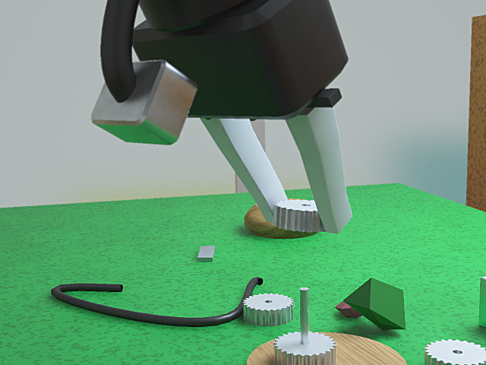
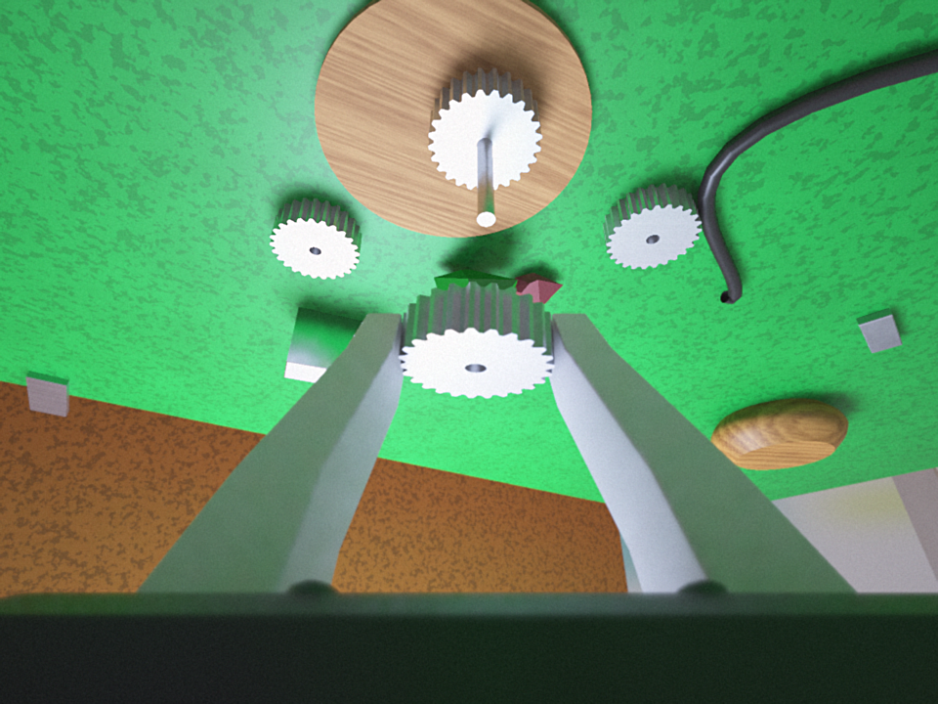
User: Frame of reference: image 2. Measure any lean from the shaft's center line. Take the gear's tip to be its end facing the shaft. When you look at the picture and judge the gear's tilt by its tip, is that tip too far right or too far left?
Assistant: The tip is too far right.
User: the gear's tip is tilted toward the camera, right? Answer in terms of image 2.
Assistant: yes
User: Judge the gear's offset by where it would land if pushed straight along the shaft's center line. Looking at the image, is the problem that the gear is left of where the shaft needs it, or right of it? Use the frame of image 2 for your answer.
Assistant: It's left of it.
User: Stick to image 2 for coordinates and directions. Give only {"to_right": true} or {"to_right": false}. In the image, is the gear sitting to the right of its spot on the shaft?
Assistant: {"to_right": false}
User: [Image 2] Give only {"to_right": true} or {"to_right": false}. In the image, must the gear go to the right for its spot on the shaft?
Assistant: {"to_right": true}
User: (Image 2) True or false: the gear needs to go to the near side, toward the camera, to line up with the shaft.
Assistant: False
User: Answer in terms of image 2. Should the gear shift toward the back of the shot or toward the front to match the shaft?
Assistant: Toward the back
